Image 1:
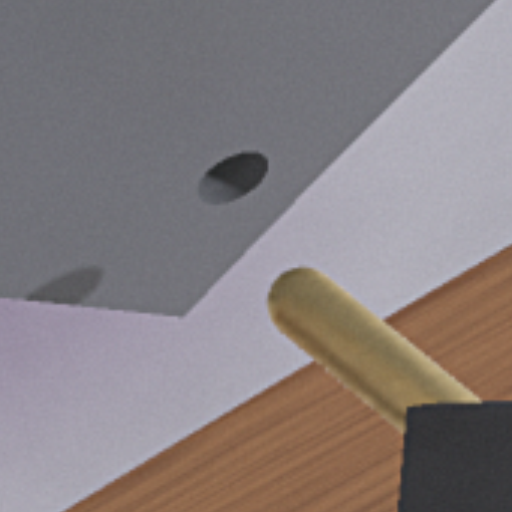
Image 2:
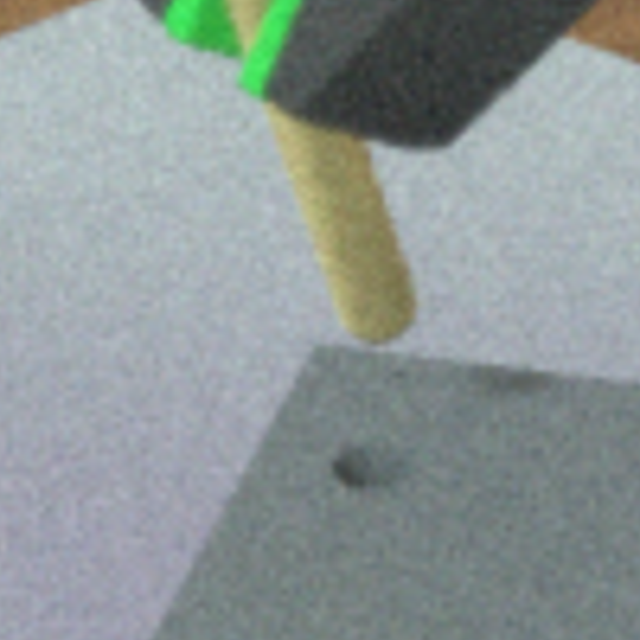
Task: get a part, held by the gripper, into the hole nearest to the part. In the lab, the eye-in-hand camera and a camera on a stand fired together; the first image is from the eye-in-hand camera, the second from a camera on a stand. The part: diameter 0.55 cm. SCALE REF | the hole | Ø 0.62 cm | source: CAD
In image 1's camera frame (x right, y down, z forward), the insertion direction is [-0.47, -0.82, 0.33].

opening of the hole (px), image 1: (233, 178)
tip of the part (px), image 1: (278, 282)
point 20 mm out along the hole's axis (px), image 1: (345, 379)
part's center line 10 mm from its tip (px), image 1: (372, 360)
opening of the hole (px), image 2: (375, 468)
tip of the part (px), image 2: (387, 332)
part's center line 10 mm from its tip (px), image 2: (348, 221)
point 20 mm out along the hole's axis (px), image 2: (374, 206)
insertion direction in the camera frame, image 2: [-0.03, 0.83, 0.56]
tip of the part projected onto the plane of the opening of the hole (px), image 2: (387, 465)
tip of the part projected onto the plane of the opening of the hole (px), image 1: (222, 182)

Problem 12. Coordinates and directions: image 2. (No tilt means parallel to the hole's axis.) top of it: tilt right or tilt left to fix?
right
